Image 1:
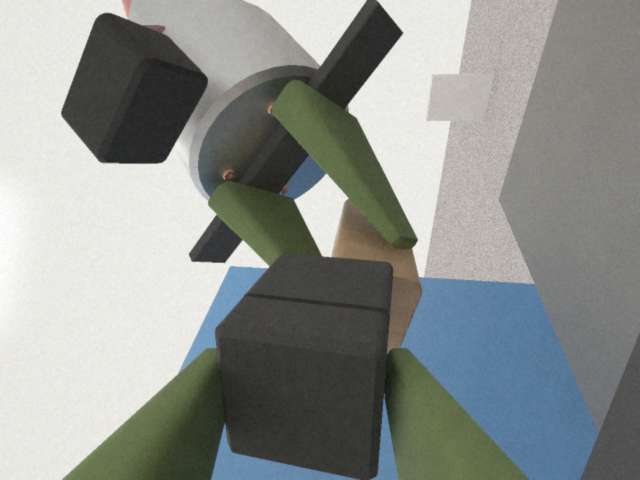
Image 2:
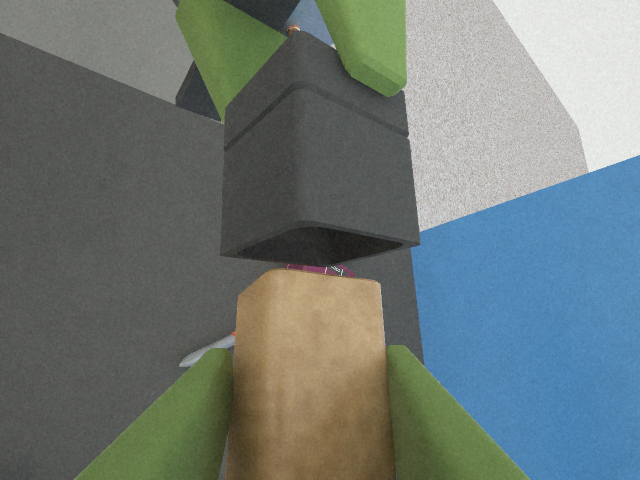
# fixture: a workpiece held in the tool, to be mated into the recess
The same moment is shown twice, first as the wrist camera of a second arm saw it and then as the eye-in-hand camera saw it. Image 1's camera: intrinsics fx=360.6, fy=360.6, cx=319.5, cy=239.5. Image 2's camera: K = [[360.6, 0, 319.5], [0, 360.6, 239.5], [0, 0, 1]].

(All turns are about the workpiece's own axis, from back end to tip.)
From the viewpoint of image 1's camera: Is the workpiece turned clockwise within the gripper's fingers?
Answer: no
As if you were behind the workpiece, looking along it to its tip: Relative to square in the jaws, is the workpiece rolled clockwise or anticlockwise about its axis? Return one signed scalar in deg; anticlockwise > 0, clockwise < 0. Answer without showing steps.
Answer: -27
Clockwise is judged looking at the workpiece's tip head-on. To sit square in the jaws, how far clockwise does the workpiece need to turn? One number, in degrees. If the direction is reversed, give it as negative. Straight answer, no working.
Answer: 27
